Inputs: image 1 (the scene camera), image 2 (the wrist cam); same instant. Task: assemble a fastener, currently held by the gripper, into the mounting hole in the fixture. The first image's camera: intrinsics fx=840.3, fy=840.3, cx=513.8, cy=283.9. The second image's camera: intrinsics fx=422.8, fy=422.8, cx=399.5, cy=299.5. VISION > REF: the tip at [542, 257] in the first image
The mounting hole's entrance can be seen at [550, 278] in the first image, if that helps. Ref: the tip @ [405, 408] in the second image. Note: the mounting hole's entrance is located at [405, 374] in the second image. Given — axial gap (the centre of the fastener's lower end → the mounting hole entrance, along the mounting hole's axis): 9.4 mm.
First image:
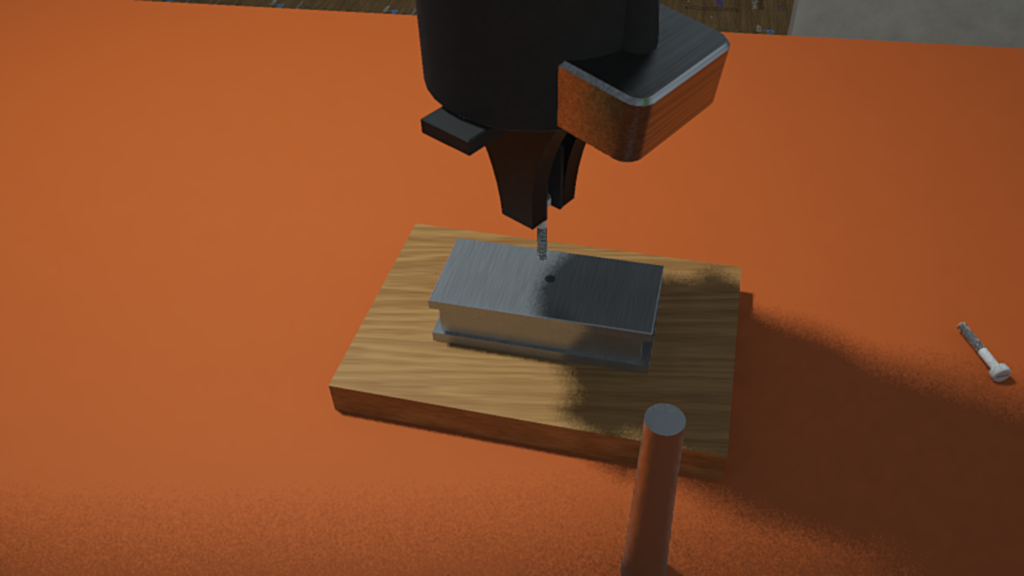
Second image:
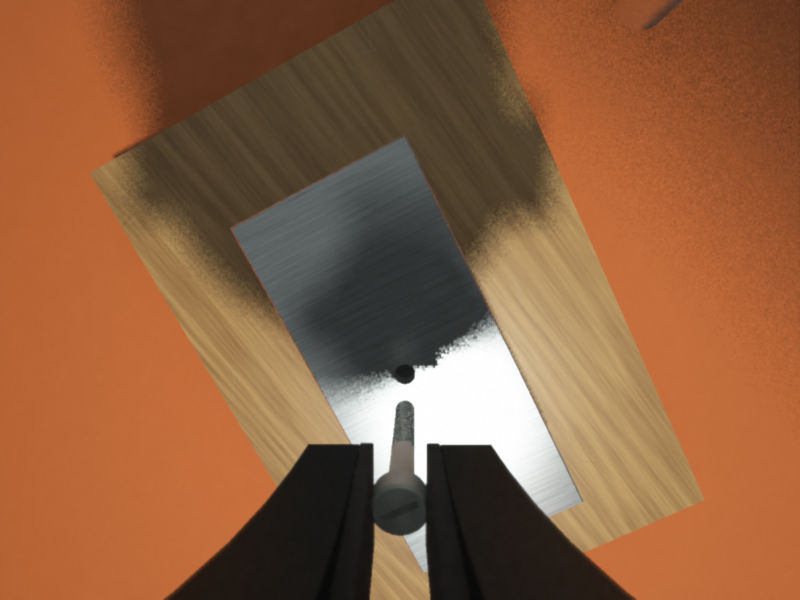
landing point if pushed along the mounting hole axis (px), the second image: [405, 391]
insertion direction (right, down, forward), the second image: [0.01, -0.15, 0.99]
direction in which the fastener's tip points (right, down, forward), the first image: [0.04, 0.77, 0.63]
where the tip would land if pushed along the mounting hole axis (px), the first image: [542, 275]
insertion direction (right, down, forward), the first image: [0.03, 0.74, 0.67]
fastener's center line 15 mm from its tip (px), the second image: [402, 449]
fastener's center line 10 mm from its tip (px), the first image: [542, 237]
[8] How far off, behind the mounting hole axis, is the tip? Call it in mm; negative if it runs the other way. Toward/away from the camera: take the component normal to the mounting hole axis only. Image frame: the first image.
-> 2
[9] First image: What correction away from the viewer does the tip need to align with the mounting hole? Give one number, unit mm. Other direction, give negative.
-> -2
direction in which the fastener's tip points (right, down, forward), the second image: [0.04, -0.19, 0.98]
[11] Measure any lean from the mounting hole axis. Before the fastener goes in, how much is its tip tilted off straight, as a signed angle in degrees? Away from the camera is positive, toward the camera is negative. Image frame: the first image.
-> -3°
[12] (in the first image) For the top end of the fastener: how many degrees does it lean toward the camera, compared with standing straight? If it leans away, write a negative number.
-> -3°
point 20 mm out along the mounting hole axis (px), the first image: [549, 241]
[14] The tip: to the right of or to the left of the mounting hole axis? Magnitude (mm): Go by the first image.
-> 3 mm left
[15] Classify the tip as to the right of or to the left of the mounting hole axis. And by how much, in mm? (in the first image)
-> 3 mm left
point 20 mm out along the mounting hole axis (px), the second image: [405, 412]
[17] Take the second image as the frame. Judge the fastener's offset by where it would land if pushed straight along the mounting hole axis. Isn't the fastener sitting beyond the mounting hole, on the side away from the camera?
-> Yes
